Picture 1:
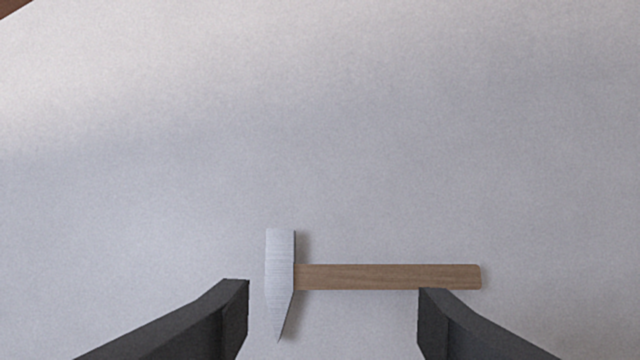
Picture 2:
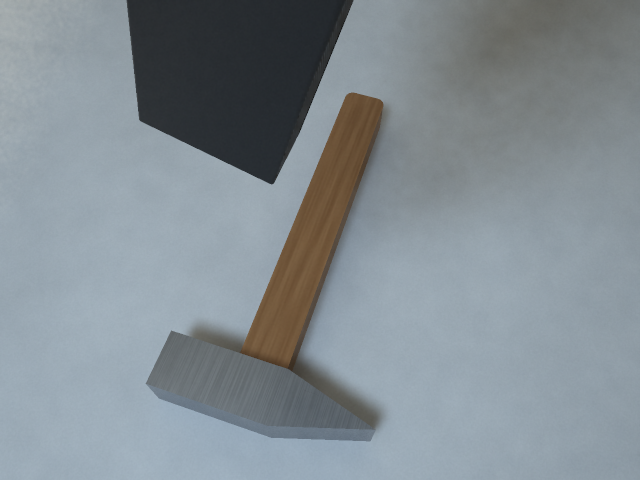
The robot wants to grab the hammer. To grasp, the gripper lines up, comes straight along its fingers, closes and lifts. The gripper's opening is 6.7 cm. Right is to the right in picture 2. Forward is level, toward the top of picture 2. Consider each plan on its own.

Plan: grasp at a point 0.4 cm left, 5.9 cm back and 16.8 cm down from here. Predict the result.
It's held firmly, and lifts cleanly.

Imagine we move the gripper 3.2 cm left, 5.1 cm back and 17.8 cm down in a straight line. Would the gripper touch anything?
Yes

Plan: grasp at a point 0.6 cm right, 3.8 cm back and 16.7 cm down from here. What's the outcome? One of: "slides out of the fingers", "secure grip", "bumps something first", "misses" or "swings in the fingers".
secure grip
